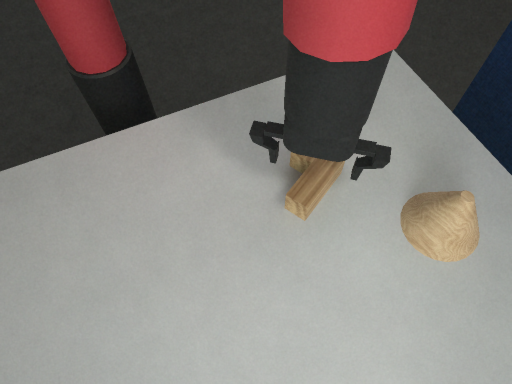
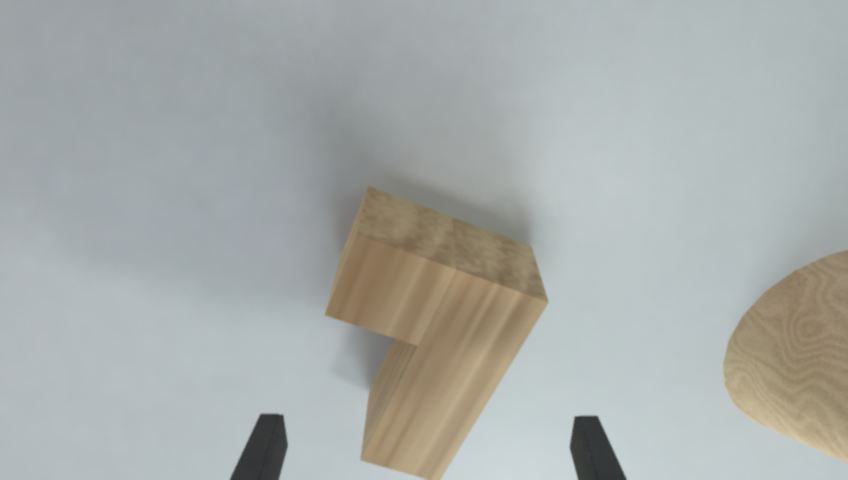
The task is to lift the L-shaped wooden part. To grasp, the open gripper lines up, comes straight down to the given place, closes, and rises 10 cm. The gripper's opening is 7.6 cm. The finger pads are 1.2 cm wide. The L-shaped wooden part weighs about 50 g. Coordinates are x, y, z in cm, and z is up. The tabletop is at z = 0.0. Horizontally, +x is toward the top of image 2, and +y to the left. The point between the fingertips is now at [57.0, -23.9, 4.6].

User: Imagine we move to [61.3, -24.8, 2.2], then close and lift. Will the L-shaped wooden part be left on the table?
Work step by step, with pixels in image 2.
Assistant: Open fingertips: [322, 245] and [607, 246]
Their height above the table: 2.2 cm
Way in: clear.
The fingers overlap it by 0.8 cm from their tips.
They meet a corner or a slope.
That's too steep for friction to hold.
Answer: Yes.
